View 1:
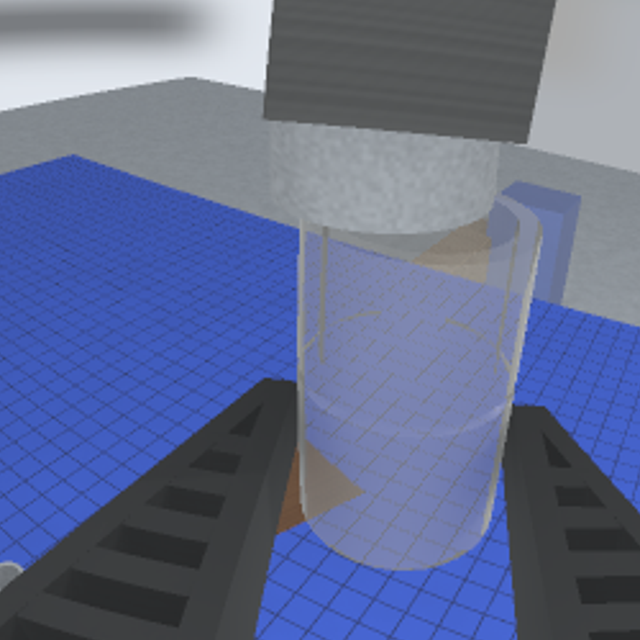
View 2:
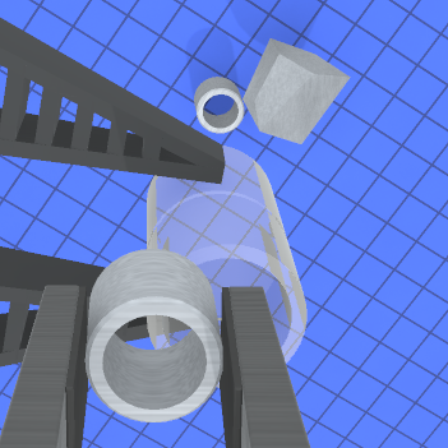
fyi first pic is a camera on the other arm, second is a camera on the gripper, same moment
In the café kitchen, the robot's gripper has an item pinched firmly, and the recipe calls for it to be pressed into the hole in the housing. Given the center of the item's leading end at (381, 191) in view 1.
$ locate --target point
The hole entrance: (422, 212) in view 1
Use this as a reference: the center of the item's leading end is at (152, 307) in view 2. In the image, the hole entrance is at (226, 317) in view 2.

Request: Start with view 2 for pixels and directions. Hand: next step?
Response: Tilt the item's tail end 2 degrees away from the viewer, pivoting on its leading end. Move the item 13.4 mm to the right and 7.8 mm away from the viewer. Then guide it straight in.

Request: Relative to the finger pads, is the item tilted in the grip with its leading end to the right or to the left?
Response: Left

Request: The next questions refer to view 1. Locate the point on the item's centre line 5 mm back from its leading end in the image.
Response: (384, 141)

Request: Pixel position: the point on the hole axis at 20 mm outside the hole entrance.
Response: (442, 49)

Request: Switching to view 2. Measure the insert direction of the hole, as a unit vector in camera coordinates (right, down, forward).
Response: [0.00, -0.22, 0.97]

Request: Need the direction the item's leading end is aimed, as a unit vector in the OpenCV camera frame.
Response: [-0.02, -0.19, 0.98]

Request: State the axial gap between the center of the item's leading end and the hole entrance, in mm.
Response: 7.3

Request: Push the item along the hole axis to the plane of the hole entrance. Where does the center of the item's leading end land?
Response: (151, 285)

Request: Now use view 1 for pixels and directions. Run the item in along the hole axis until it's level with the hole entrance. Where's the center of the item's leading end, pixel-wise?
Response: (376, 258)
